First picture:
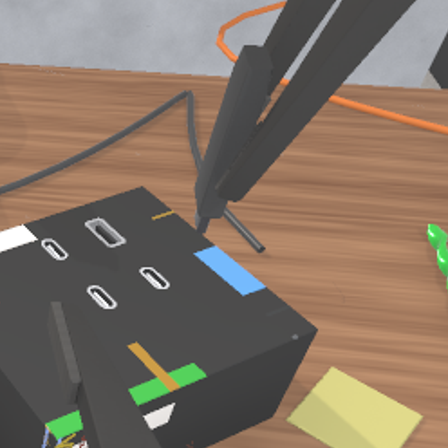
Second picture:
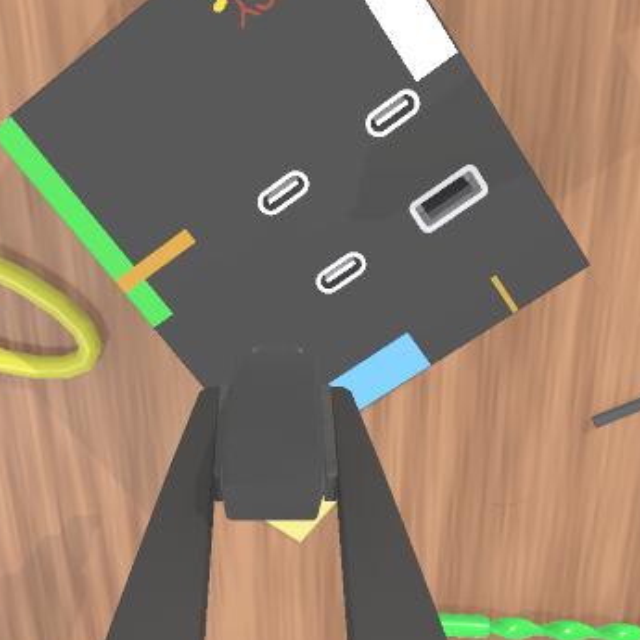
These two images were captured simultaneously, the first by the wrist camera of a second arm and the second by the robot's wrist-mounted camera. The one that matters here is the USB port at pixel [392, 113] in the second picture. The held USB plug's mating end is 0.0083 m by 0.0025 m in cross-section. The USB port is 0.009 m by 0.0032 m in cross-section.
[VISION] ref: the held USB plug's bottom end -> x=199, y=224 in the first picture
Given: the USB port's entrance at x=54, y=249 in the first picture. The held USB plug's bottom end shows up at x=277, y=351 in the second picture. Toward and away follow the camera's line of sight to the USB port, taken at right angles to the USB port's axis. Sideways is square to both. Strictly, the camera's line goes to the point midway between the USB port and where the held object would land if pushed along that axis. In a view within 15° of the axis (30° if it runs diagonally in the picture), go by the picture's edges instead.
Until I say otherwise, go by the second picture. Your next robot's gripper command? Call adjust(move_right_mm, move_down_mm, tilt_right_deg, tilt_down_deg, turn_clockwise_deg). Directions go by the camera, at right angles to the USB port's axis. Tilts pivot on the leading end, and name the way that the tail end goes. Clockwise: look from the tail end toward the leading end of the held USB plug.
adjust(20.8, -34.8, 1, -1, -36)
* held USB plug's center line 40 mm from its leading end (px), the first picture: x=247, y=87
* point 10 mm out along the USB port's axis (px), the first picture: x=58, y=224
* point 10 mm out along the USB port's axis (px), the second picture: x=399, y=121
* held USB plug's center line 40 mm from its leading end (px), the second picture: x=272, y=471
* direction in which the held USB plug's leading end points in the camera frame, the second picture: [0.03, -0.43, 0.90]
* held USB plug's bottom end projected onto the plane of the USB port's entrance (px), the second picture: x=277, y=294
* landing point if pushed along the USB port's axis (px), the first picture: x=172, y=307
